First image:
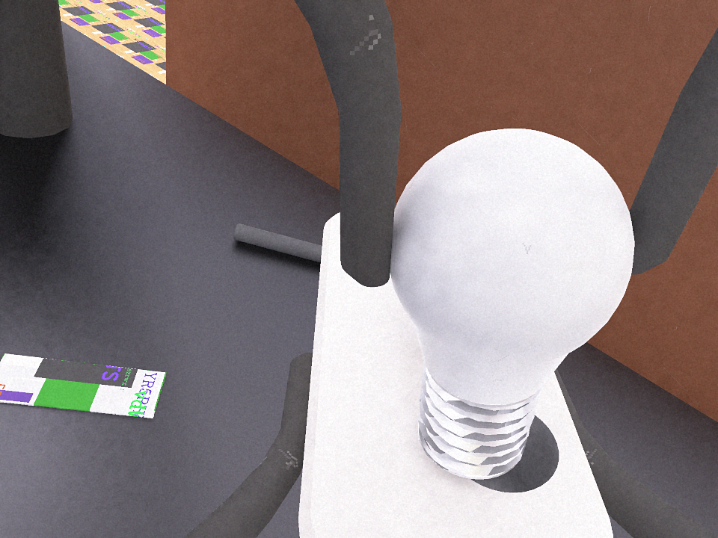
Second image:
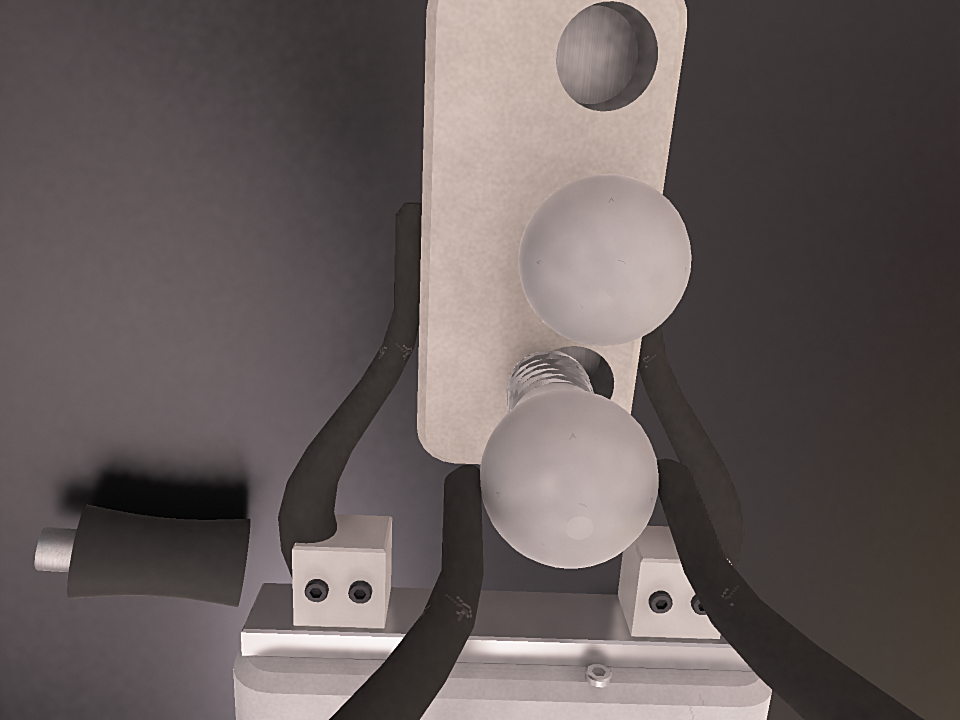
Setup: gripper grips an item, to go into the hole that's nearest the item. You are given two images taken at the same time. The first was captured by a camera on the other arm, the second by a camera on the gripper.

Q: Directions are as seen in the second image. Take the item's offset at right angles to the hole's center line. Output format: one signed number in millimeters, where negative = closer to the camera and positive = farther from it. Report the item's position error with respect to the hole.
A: -2

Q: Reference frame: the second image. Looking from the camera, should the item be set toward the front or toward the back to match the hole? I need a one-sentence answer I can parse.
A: It should be set toward the back.

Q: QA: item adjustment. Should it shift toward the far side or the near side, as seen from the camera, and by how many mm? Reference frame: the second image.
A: Far side, 2 mm

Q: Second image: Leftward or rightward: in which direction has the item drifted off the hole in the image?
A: Leftward

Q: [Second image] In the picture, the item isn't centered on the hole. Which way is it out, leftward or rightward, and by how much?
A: Leftward, 4 mm
